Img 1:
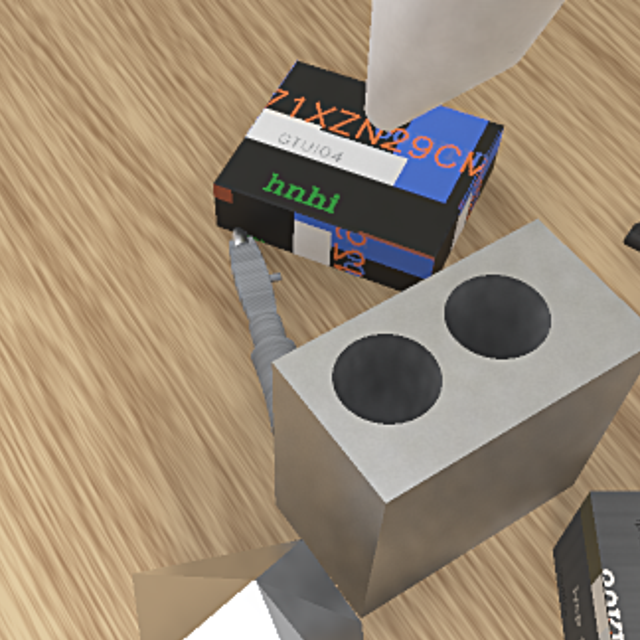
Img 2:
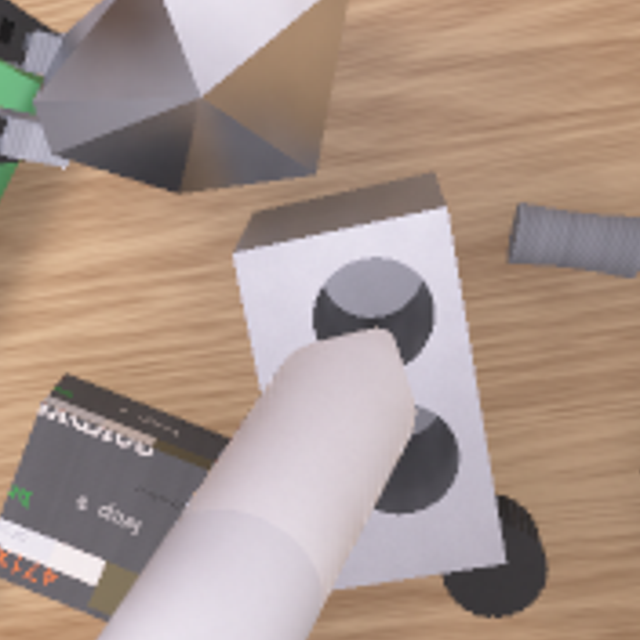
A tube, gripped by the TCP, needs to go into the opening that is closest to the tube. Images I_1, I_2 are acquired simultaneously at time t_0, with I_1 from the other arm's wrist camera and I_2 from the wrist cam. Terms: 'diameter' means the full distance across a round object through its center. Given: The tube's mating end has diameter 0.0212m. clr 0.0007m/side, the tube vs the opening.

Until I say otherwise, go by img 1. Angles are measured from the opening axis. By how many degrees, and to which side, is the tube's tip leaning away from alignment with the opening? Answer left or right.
22 degrees, left
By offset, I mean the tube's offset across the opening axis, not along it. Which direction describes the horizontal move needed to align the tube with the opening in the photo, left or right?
Right
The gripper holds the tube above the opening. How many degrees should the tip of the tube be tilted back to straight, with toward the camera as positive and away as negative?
+5°
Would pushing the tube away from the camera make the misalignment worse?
No
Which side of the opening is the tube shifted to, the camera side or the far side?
The camera side, 4 mm.
